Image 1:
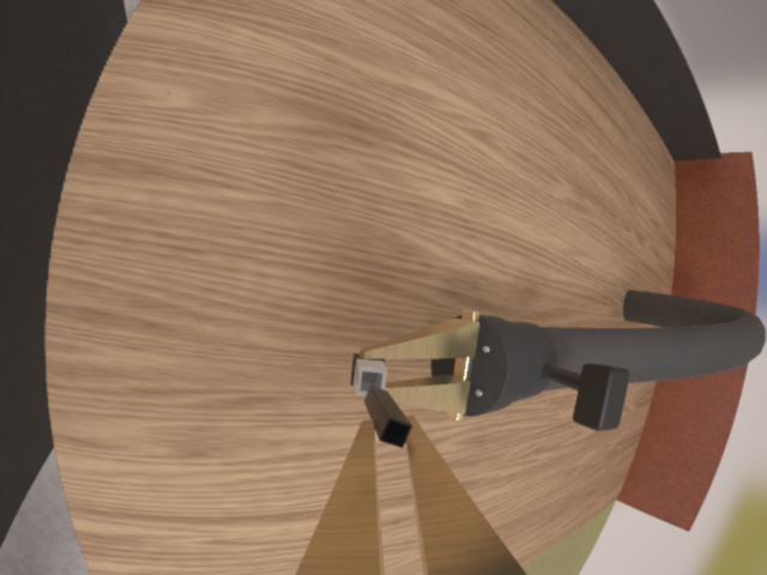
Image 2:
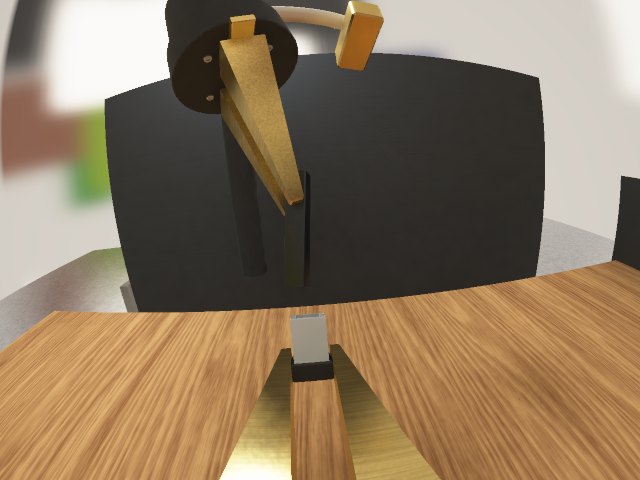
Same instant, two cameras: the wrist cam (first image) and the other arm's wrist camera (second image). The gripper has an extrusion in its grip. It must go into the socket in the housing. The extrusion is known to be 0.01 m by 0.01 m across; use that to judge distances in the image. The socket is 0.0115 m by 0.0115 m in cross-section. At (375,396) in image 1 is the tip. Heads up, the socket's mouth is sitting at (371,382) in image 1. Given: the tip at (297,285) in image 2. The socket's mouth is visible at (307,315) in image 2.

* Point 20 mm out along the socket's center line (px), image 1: (375,393)
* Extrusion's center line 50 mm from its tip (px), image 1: (393,428)
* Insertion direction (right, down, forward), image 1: [-0.14, -0.05, 0.99]
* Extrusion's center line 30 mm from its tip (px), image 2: (297,223)
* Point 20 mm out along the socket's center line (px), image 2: (304,274)
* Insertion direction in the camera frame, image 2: [0.08, 0.99, -0.10]
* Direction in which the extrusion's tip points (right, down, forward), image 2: [0.00, 1.00, -0.09]
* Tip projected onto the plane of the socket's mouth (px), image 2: (300,316)
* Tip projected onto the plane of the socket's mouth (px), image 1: (372,388)

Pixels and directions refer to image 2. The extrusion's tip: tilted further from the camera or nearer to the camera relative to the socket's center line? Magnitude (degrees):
Further, 0.7 degrees

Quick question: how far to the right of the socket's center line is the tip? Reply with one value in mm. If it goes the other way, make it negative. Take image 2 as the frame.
-4

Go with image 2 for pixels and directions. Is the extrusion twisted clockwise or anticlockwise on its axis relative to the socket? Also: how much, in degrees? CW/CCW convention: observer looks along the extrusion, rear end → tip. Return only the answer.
Clockwise, 16.4 degrees

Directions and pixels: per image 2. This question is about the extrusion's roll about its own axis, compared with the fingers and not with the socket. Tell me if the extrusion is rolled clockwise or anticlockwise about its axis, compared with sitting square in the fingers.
Clockwise

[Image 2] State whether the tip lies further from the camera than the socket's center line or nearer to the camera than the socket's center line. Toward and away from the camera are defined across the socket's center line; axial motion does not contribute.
Nearer

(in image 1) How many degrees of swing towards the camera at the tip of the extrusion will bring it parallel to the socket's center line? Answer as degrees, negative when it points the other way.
3.9
